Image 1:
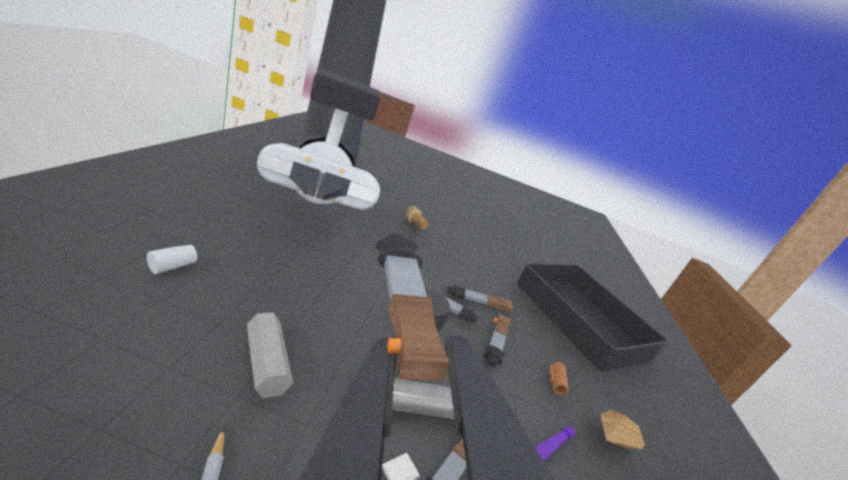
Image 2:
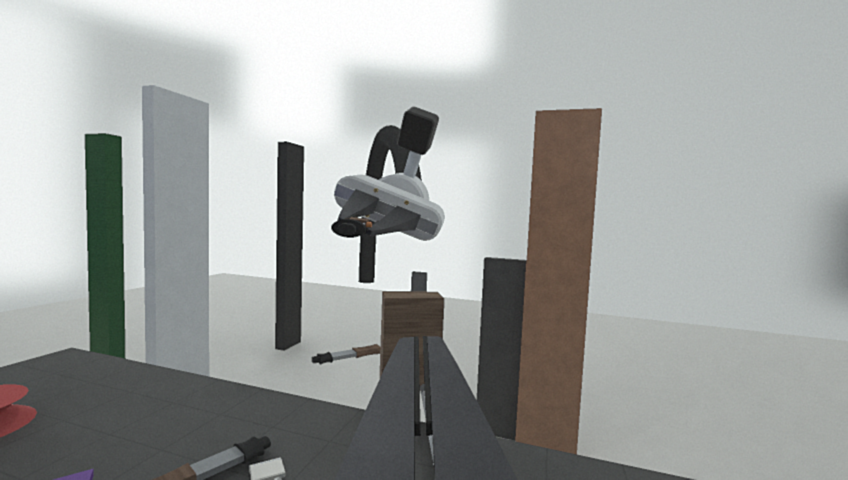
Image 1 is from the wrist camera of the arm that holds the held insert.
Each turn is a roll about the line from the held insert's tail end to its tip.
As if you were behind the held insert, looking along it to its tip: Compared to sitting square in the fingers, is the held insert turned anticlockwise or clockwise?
Clockwise

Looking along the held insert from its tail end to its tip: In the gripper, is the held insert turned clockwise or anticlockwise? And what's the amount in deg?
Clockwise, 15.5 deg

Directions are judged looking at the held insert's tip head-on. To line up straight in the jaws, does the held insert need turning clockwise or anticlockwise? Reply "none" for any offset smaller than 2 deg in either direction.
Clockwise

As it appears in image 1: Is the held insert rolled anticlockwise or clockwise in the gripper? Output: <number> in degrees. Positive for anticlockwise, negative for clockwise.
-15.5
